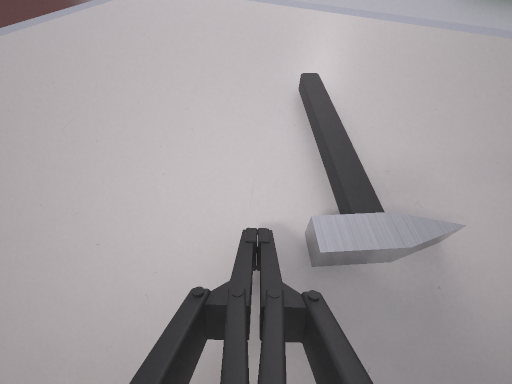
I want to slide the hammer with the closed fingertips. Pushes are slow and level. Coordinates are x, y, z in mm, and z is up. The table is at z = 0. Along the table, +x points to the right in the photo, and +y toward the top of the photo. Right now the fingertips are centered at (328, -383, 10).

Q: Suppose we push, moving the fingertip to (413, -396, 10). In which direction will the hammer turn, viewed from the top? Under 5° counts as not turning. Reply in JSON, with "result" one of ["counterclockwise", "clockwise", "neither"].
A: {"result": "counterclockwise"}

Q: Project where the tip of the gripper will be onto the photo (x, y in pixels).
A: (396, 261)

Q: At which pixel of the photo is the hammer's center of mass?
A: (362, 220)
